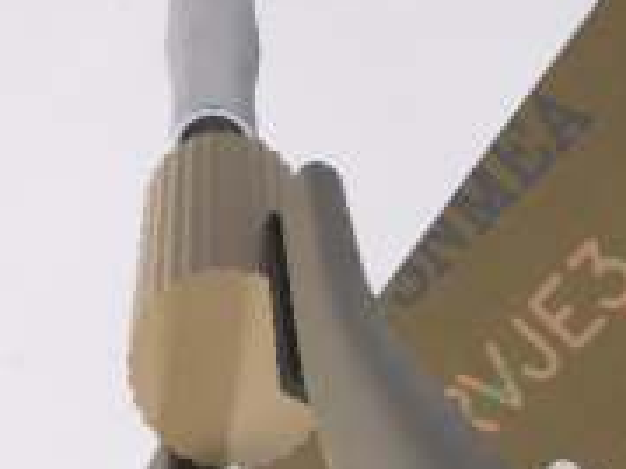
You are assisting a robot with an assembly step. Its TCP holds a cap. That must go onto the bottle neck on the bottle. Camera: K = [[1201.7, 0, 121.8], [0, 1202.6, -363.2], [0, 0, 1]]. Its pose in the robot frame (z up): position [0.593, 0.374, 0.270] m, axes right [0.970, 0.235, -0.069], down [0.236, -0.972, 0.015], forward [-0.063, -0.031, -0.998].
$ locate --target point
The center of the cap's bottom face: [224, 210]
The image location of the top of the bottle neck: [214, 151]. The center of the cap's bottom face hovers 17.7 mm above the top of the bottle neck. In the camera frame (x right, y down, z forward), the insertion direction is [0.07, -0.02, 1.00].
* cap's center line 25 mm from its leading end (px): [228, 355]
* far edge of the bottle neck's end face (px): [215, 195]
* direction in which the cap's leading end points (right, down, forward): [0.07, -0.02, 1.00]
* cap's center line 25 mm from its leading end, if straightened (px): [228, 355]
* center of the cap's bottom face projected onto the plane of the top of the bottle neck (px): [221, 138]
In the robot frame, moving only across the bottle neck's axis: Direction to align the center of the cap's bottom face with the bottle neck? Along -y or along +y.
-y
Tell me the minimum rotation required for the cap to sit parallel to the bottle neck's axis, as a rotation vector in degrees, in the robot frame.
[0, 0, 0]
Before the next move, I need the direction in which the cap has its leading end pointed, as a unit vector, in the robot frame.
[0.00, 0.00, -1.00]
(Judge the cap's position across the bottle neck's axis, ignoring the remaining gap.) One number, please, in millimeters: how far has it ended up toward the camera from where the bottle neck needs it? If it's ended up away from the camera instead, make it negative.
+1.5 mm
